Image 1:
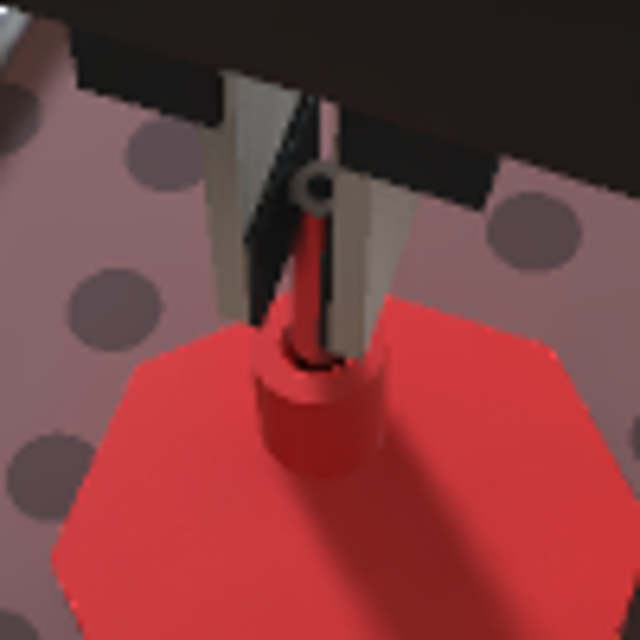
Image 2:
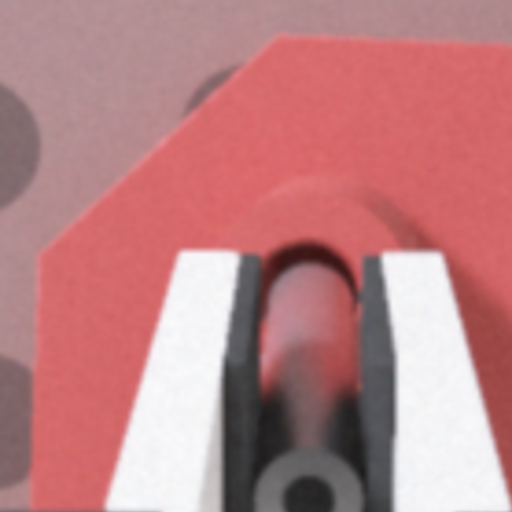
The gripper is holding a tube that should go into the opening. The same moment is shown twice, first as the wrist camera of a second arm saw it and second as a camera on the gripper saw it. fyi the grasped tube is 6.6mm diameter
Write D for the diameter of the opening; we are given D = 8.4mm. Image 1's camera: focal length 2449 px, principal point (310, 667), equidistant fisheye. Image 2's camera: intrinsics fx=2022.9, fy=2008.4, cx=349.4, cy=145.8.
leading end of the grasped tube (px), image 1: (319, 338)
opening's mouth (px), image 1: (317, 343)
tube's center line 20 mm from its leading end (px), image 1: (319, 277)
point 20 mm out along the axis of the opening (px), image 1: (310, 261)
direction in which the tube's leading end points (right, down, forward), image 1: [0.00, 0.23, 0.97]
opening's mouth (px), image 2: (306, 295)
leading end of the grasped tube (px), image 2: (310, 304)
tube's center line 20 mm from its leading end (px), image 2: (309, 376)
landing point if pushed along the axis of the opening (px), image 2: (313, 301)
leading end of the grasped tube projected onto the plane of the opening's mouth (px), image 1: (319, 347)
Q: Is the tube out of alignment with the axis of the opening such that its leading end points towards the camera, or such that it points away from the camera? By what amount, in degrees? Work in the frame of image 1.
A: 8 degrees away
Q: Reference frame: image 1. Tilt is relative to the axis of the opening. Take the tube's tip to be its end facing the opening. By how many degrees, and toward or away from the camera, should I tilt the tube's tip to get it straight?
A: 8 degrees, toward the camera.
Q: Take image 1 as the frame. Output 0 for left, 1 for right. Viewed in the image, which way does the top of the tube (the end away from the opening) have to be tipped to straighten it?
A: 0
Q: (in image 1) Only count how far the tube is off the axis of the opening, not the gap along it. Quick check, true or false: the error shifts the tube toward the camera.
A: True
